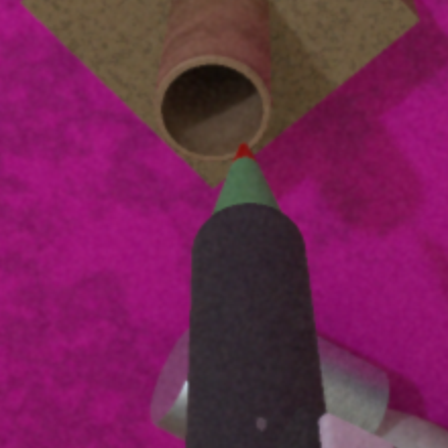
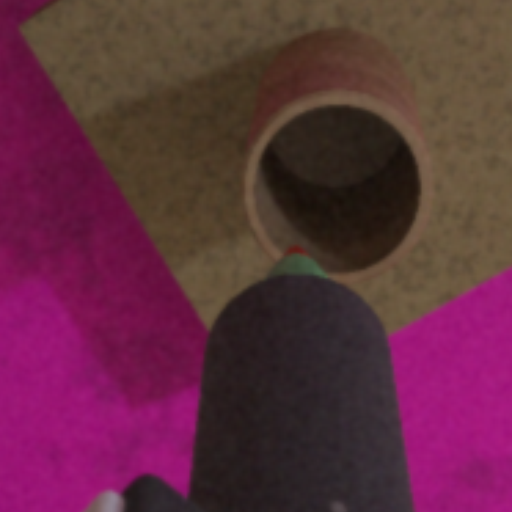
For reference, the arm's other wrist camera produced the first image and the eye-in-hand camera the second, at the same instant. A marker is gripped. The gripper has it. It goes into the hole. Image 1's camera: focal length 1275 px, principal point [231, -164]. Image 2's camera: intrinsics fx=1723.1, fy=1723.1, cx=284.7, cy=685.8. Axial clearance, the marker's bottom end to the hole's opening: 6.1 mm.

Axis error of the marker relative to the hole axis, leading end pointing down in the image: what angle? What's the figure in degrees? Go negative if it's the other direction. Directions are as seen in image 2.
-2
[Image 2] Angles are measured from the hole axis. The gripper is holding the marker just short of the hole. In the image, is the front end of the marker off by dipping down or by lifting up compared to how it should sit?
up
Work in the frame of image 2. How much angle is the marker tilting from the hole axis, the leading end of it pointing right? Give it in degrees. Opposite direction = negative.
-1
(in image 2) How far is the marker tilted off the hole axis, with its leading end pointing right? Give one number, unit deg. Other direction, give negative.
-1
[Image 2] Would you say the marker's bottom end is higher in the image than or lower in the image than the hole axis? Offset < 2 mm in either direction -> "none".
lower
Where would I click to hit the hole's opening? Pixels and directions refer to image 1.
[212, 110]
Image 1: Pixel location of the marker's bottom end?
[243, 147]
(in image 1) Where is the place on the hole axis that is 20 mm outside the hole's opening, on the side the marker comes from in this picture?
[206, 179]
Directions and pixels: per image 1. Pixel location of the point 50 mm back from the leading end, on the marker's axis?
[254, 364]
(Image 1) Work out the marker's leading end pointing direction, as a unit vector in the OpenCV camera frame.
[-0.01, -0.23, 0.97]
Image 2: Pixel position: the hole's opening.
[337, 191]
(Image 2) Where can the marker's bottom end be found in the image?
[295, 253]
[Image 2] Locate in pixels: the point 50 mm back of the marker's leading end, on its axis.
[299, 483]
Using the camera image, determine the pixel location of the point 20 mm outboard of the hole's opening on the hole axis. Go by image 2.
[338, 247]
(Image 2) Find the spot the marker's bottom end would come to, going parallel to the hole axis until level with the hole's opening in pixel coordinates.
[296, 236]
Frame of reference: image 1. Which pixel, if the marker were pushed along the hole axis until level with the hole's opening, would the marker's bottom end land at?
[244, 127]
